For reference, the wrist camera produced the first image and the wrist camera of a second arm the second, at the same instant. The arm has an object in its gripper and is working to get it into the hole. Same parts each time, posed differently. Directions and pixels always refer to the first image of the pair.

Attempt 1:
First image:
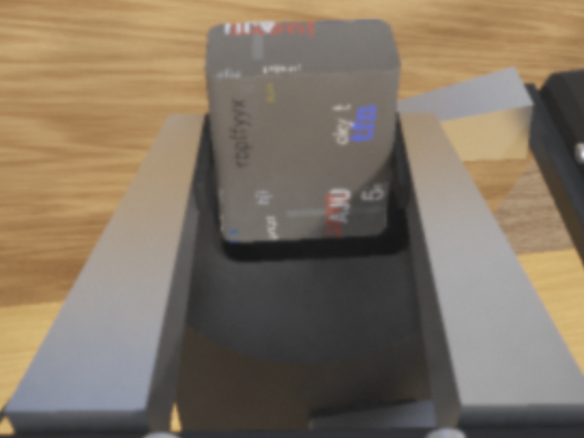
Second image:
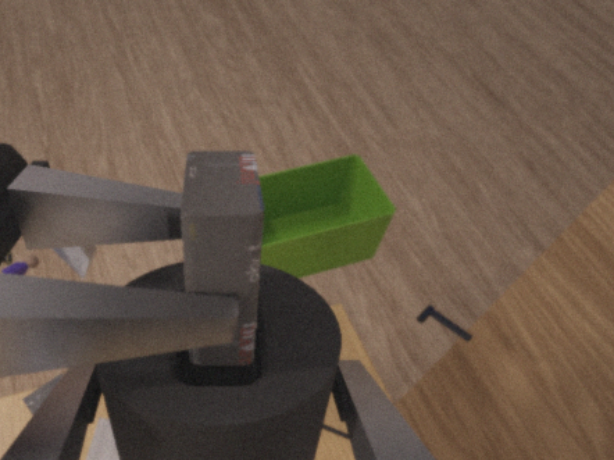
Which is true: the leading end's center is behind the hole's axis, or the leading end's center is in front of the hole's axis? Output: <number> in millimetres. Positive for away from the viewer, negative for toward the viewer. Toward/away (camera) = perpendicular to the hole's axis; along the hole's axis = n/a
0.7
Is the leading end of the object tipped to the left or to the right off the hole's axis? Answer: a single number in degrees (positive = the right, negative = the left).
-0.1
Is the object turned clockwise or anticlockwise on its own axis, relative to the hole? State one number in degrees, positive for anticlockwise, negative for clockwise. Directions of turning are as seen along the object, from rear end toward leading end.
0.0
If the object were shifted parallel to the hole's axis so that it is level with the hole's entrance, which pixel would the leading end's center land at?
[302, 208]
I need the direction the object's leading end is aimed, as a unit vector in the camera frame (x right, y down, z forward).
[-0.01, 0.80, 0.60]

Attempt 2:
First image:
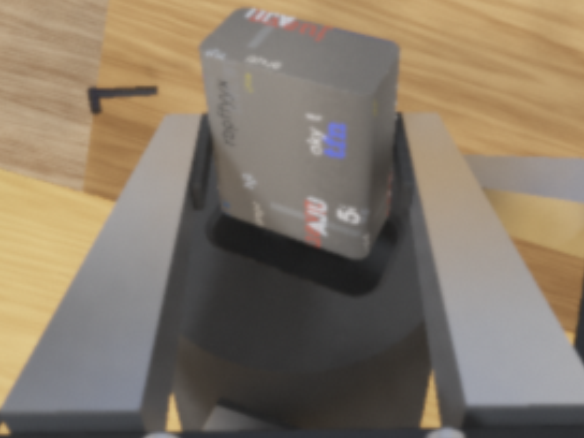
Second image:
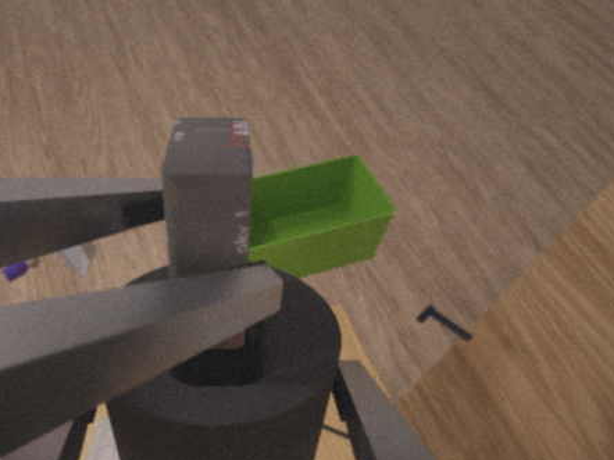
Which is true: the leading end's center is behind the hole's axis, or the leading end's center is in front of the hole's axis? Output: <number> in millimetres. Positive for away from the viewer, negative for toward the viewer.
-2.1
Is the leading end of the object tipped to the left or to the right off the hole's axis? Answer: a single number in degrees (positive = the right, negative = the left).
0.9
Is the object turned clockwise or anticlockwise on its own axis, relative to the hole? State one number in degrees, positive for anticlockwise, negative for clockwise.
-1.1
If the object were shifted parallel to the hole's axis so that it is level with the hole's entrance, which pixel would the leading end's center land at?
[305, 235]
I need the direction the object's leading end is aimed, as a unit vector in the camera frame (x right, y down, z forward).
[0.02, 0.79, 0.61]

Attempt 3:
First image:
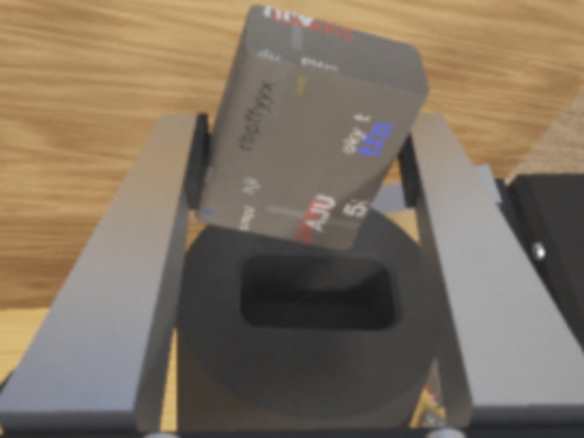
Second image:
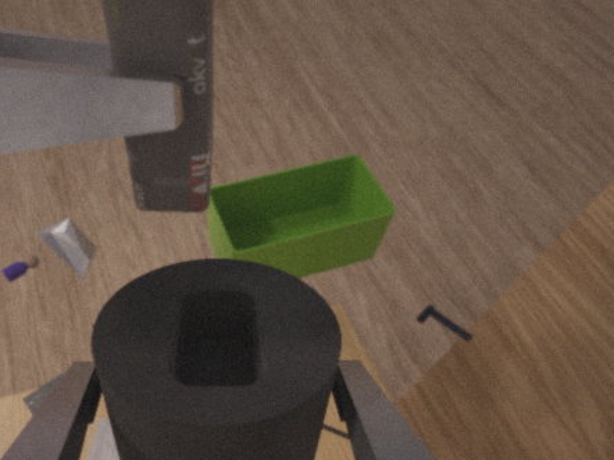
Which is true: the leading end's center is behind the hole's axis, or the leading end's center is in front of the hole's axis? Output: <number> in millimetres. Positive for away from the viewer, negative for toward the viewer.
-12.4
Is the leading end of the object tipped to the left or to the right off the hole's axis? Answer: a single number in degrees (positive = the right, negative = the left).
-11.3
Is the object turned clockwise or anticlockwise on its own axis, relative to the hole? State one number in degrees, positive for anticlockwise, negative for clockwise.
-1.6
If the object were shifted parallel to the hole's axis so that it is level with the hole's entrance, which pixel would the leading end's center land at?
[261, 318]
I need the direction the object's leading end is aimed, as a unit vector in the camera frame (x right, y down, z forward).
[-0.31, 0.78, 0.55]

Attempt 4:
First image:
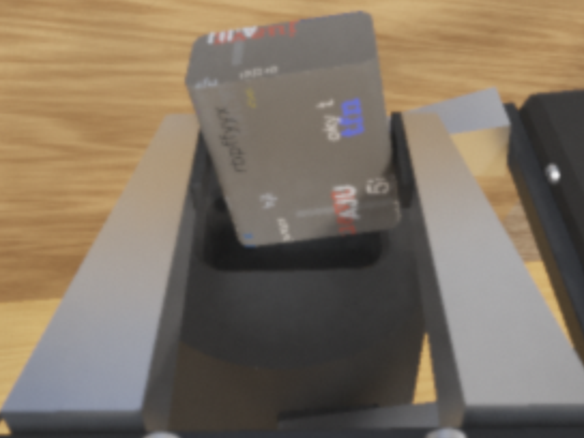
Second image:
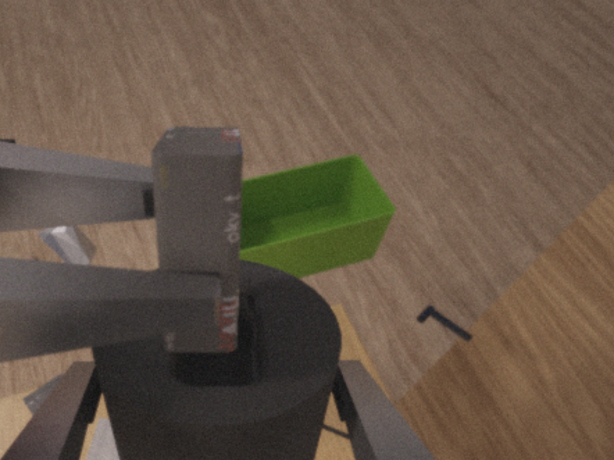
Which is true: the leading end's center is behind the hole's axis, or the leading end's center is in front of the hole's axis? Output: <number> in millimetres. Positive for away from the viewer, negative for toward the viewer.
-4.0
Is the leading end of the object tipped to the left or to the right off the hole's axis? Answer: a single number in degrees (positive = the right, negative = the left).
9.9
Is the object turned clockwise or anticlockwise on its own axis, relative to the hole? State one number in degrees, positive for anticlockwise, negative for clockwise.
-1.0
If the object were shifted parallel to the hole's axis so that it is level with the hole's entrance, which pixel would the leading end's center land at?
[318, 237]
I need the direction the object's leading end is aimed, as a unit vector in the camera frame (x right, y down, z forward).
[0.17, 0.79, 0.59]
